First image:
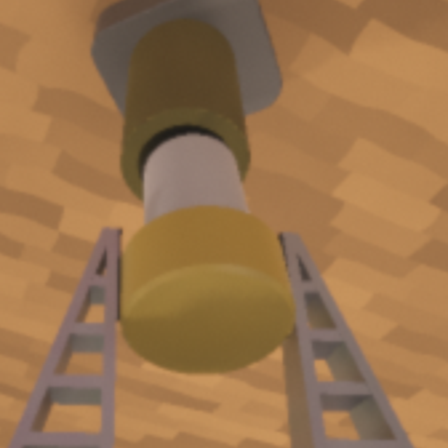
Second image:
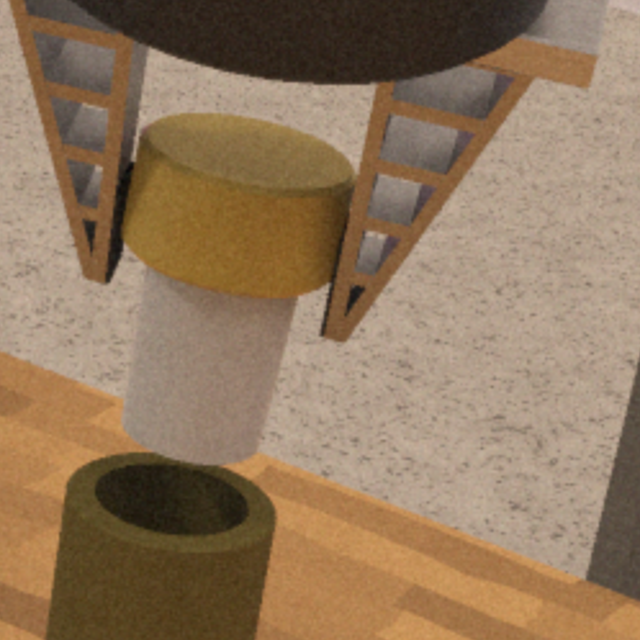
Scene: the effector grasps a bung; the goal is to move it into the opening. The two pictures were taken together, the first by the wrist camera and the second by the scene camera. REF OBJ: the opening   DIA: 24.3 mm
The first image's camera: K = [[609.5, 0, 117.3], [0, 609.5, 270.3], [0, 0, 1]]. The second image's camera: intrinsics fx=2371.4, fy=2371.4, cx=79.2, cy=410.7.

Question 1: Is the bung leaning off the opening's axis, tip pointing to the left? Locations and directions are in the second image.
Yes
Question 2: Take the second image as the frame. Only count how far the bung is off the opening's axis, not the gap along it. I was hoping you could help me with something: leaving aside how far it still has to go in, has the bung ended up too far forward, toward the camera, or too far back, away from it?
back
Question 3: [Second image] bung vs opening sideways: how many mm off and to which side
1 mm, right
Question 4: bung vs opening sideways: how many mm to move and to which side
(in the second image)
1 mm, left
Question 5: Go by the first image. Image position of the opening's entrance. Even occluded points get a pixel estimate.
(184, 165)
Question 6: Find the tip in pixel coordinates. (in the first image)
(190, 173)
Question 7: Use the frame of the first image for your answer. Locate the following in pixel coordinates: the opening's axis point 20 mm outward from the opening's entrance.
(186, 216)
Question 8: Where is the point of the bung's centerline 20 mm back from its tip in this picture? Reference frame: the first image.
(196, 230)
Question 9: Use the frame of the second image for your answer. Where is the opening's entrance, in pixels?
(171, 498)
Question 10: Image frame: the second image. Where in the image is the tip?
(190, 431)
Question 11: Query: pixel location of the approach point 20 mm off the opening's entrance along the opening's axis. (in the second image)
(190, 382)
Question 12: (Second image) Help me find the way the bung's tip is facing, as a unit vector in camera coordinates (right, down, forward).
[-0.17, 0.89, 0.43]
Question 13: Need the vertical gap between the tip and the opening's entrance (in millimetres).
10 mm
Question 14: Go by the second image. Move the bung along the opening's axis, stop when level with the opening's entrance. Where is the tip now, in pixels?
(181, 487)
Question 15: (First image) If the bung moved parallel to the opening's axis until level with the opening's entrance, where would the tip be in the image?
(189, 150)
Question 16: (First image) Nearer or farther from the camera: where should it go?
farther
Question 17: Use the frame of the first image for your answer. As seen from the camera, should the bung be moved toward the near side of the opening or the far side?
far
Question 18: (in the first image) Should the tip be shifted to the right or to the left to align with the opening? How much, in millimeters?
Left, 1 mm
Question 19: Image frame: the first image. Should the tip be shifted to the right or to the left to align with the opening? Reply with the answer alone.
Left
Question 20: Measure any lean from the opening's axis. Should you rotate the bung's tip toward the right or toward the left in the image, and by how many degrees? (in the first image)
Toward the right, 3°
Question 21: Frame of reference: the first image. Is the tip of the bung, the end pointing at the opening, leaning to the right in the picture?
No
